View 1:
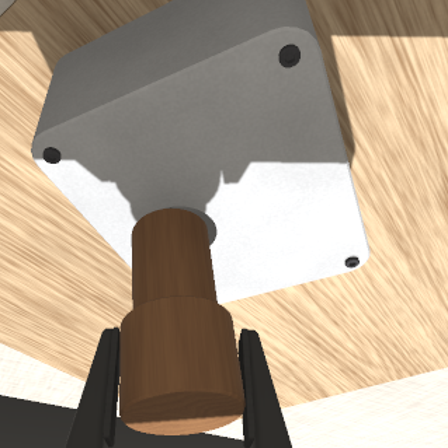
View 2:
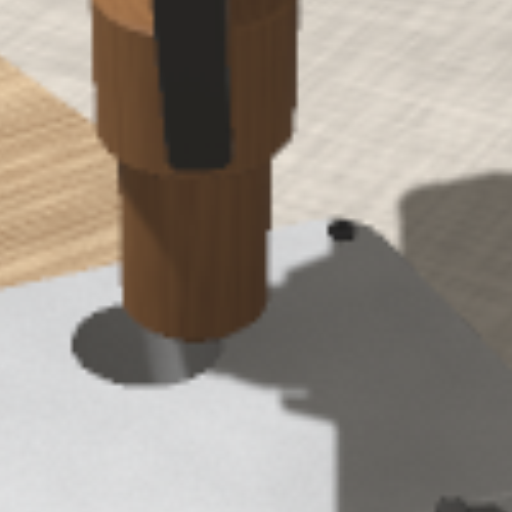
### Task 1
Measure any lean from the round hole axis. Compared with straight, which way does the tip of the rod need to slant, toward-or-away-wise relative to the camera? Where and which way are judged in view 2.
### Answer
Toward the camera
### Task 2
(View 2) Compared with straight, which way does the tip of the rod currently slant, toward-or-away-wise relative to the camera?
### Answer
Away from the camera
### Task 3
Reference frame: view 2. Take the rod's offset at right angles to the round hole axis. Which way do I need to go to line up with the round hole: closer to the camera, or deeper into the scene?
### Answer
Closer to the camera.
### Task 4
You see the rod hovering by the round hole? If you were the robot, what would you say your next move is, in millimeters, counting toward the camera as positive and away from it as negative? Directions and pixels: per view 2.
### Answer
+2.2 mm
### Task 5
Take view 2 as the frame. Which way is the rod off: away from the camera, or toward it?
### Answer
away
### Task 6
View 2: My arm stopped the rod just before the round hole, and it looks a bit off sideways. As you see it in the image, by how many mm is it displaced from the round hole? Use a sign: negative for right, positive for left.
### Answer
-6.3 mm
